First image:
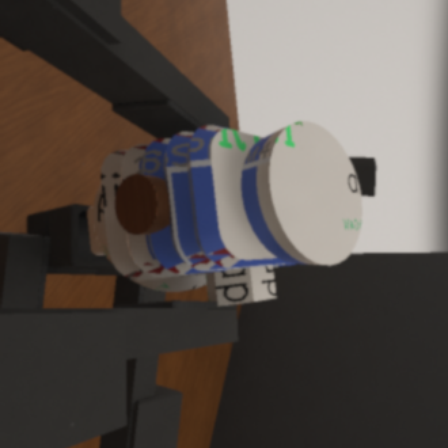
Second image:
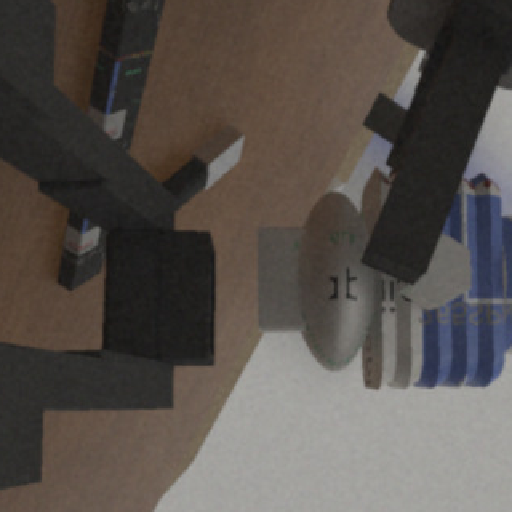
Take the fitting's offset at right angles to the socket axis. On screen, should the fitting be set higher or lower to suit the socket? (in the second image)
lower

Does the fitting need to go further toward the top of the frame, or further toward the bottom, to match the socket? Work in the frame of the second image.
Further toward the bottom

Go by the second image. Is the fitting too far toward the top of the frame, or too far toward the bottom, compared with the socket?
Too far toward the top

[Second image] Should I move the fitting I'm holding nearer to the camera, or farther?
I should move it nearer.

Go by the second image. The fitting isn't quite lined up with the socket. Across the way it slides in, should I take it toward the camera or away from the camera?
toward
